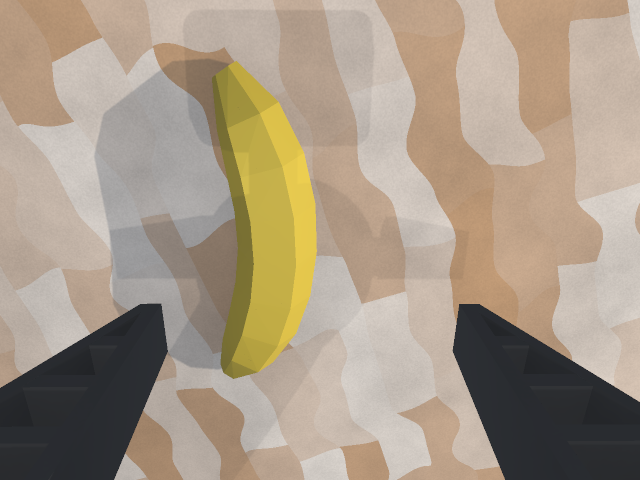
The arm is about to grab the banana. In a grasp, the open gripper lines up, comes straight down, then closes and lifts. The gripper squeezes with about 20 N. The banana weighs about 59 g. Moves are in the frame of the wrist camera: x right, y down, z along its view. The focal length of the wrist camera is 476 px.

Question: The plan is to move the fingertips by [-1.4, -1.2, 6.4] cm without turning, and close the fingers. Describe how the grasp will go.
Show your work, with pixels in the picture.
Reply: Open fingertips: [184, 262] and [365, 262]
Their height above the table: 2.9 cm
Way in: clear.
Between the pads: nothing. They close 0.2 cm short of it.
Answer: The fingers miss it, and close on air.
